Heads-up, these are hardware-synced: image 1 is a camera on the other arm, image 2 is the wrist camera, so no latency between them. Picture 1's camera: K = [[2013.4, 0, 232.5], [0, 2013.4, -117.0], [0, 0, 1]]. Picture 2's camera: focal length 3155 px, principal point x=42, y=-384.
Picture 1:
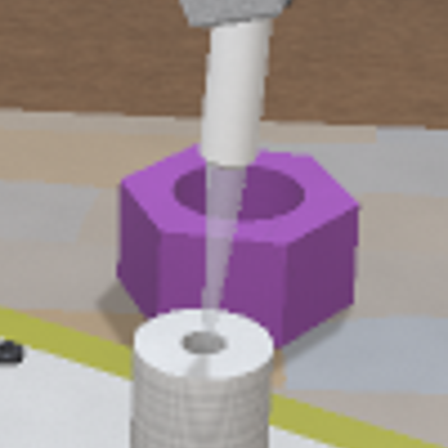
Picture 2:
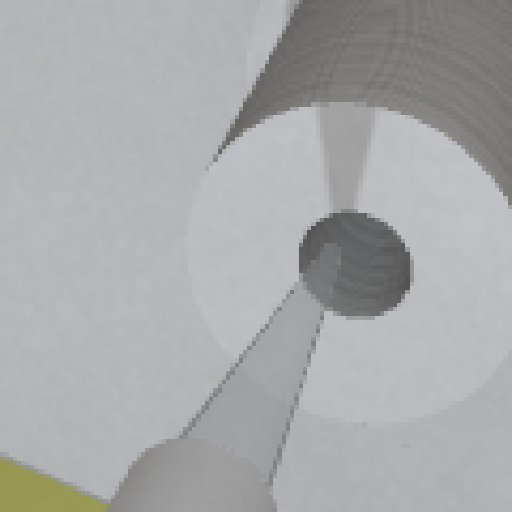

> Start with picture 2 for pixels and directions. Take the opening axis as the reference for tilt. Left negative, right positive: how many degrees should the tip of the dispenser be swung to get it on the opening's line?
-2°

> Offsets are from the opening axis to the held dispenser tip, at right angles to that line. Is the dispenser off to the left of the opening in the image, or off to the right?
It's off to the left.

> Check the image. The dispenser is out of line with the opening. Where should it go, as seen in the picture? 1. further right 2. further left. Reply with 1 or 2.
1

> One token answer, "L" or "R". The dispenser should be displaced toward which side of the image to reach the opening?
R

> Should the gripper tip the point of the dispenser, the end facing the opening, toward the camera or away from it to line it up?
Away from it

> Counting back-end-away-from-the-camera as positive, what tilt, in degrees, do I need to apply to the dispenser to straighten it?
-3 degrees

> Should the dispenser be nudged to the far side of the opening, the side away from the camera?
Yes

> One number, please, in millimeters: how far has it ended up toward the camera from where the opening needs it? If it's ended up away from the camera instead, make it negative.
+1 mm
